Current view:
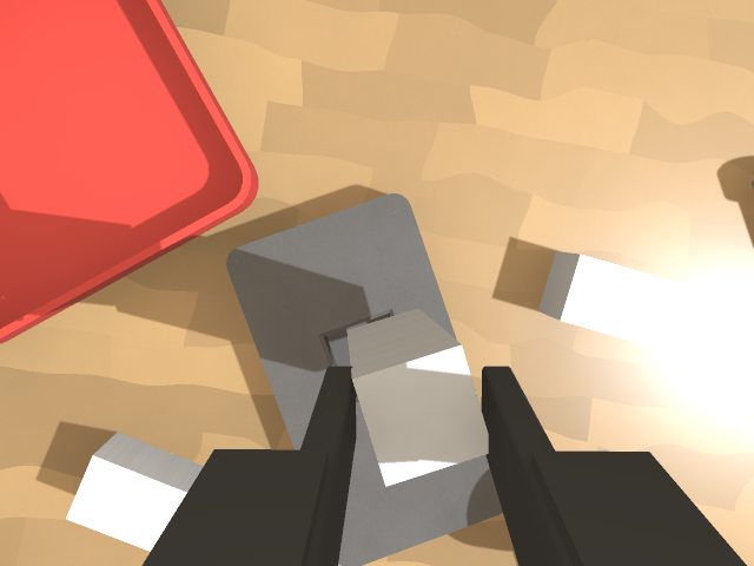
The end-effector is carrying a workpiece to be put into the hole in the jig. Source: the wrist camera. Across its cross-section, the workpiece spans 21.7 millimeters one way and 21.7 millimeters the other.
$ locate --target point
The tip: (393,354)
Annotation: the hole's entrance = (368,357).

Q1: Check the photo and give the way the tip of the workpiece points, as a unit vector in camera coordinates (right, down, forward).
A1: [-0.06, -0.05, 1.00]

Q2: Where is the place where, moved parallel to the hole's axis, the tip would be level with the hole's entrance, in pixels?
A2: (388,342)

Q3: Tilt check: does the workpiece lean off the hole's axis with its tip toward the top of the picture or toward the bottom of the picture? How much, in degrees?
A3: Down, 1°

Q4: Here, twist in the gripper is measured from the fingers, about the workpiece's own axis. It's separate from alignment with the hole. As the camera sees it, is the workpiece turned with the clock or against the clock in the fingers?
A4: against

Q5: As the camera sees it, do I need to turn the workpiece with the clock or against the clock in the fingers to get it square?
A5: with

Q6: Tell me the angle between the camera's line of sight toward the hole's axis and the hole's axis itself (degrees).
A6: 12°

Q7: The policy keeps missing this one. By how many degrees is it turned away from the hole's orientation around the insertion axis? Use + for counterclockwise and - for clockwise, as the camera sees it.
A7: -2°

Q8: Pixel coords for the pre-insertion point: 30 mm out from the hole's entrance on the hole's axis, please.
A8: (373,381)

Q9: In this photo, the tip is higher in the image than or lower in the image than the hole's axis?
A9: Higher

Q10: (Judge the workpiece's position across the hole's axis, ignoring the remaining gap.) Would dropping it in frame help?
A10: Yes

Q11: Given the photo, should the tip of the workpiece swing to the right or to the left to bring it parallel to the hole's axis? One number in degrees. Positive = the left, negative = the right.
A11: 0

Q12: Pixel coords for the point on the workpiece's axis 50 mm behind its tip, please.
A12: (415,398)

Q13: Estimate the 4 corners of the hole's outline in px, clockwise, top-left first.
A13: (323,337), (389,313), (412,378), (347,401)
